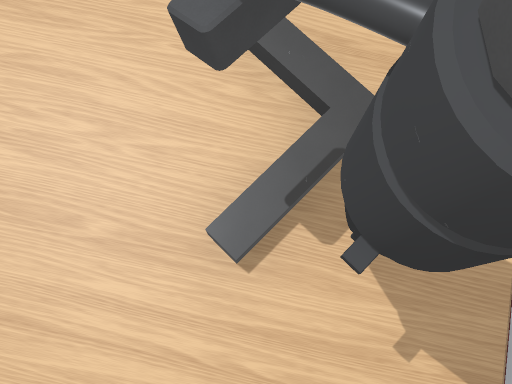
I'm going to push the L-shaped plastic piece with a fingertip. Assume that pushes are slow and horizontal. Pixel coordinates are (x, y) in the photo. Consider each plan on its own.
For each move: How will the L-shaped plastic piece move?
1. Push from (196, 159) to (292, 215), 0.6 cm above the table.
It slides, and turns counterclockwise by about 20° (seen from above).
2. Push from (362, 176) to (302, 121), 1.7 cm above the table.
It slides along with almost no turn.
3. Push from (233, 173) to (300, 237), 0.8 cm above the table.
It slides, and turns counterclockwise by about 25° (seen from above).
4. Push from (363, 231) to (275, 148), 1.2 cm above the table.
It slides, and turns clockwise by about 10° (seen from above).
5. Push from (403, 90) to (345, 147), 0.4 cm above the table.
It slides, and turns clockwise by about 20° (seen from above).
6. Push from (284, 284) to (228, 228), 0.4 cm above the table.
It slides, and turns clockwise by about 10° (seen from above).
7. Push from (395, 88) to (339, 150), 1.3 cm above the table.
It slides, and turns clockwise by about 25° (seen from above).
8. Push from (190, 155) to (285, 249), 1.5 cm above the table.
It slides, and turns counterclockwise by about 25° (seen from above).
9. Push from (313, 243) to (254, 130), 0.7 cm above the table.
It slides, and turns clockwise by about 15° (seen from above).
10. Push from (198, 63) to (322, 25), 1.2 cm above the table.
It slides, and turns clockwise by about 35° (seen from above).
